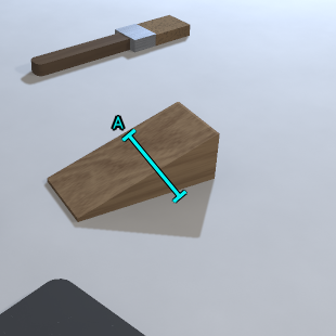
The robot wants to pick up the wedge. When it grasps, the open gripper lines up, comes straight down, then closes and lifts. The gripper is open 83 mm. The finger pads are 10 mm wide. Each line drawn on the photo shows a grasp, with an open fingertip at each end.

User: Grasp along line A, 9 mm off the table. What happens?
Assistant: It's held firmly, and lifts cleanly.
